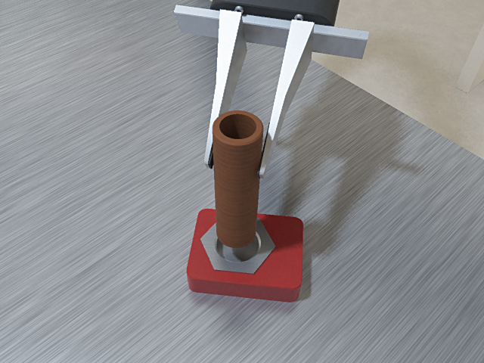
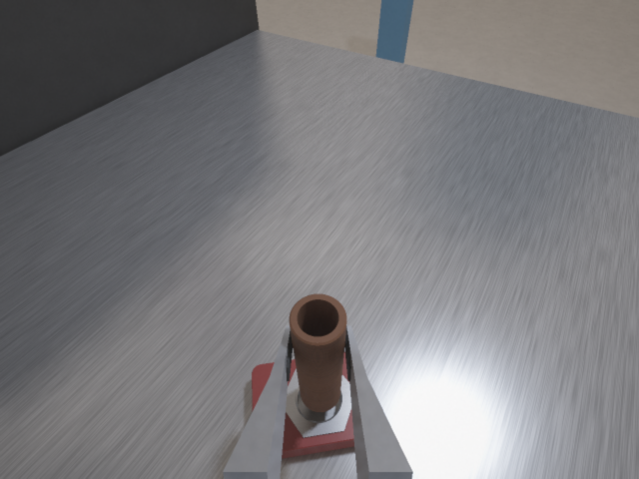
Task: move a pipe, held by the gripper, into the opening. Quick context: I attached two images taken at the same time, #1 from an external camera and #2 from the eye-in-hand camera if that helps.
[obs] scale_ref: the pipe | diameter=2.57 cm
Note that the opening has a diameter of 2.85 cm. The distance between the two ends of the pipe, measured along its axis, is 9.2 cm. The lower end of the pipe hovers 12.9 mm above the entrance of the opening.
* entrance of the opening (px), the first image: (237, 242)
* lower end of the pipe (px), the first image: (236, 231)
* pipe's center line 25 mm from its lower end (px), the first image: (236, 207)
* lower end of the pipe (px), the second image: (320, 390)
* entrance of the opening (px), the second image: (318, 397)
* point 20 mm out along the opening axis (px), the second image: (318, 386)
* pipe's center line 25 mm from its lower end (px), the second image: (319, 375)
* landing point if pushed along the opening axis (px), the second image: (320, 397)
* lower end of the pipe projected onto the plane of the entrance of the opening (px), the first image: (236, 242)
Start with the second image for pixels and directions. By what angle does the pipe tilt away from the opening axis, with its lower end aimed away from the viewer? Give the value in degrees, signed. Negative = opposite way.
0
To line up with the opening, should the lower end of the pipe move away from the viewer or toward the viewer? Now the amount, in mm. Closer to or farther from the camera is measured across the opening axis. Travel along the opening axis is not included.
0.1 mm away
